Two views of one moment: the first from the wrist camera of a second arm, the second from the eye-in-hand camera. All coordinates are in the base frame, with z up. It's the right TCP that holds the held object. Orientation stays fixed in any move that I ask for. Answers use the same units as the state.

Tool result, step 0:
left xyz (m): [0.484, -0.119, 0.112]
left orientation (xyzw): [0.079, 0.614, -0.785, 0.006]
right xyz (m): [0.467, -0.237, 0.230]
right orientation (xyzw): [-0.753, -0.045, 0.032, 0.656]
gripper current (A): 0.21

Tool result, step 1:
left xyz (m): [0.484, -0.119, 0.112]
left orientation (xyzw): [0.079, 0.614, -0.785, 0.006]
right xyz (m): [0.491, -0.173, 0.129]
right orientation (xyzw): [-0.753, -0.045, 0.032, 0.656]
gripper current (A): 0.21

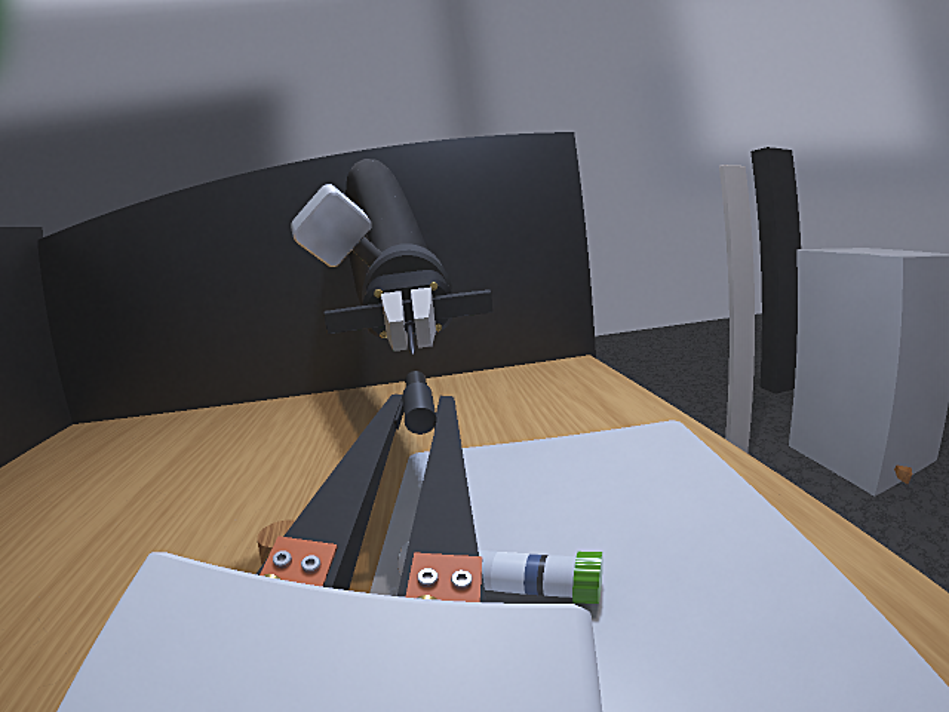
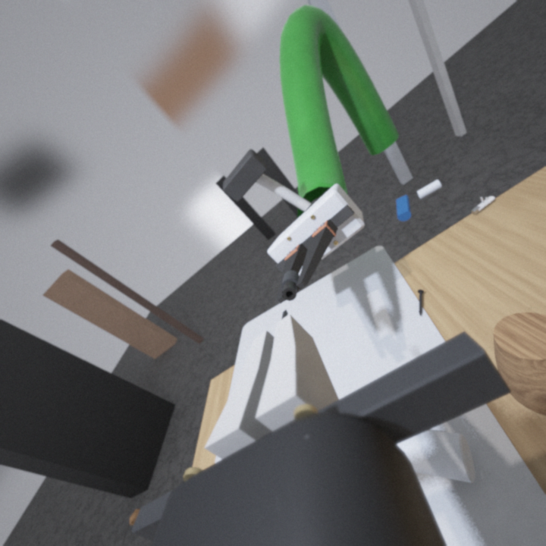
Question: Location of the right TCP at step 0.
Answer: [0.467, -0.237, 0.230]
